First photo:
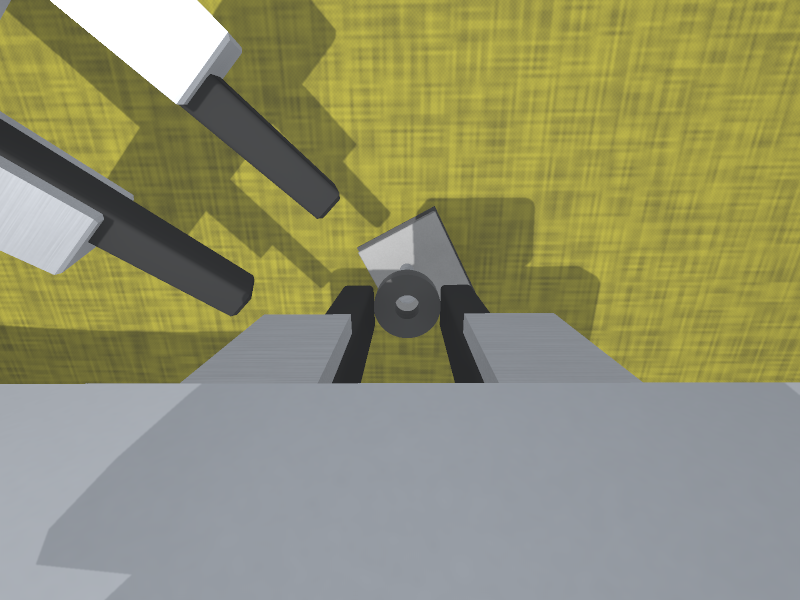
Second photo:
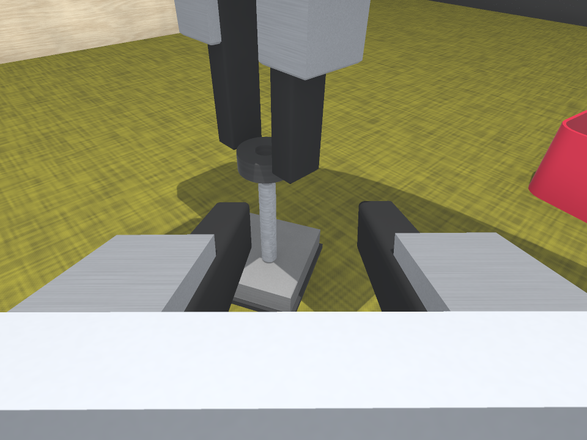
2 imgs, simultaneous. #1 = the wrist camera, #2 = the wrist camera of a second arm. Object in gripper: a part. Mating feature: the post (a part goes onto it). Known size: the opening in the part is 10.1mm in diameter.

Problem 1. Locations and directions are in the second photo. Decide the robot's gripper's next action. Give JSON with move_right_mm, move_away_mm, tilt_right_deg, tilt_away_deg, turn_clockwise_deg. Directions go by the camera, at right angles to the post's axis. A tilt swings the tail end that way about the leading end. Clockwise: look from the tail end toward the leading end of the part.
{"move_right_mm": 0.2, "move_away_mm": 0.2, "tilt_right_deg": 0, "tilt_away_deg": 0, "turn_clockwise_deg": 0}
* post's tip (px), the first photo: [407, 295]
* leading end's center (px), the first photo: [407, 300]
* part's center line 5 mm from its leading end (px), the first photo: [407, 303]
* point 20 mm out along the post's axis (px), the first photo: [407, 309]
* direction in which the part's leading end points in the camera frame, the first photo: [0.02, -0.30, 0.95]
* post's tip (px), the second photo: [266, 182]
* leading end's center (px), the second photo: [265, 168]
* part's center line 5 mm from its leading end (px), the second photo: [265, 159]
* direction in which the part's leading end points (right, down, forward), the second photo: [-0.02, 0.77, 0.64]
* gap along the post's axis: 8 mm
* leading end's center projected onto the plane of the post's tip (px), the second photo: [266, 182]
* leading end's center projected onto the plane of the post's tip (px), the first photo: [407, 294]
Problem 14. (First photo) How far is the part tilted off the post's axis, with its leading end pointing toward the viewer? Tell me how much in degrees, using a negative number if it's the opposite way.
0.0
